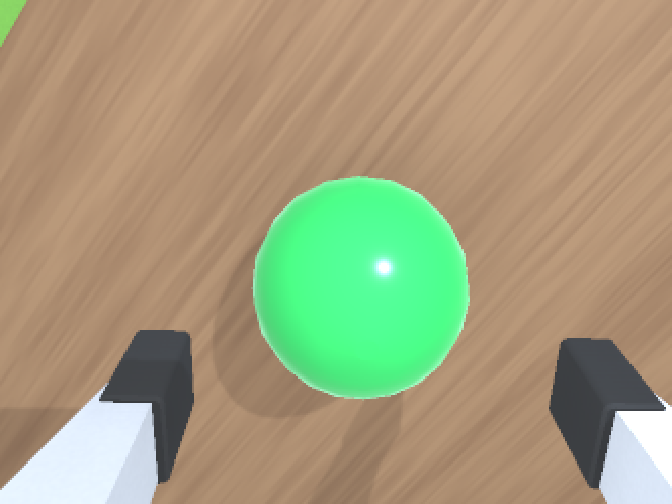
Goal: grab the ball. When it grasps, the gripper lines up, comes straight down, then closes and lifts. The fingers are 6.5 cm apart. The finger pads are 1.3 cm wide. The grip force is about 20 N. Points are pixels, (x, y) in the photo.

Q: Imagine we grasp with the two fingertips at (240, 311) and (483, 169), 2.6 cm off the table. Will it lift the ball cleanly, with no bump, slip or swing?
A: Yes
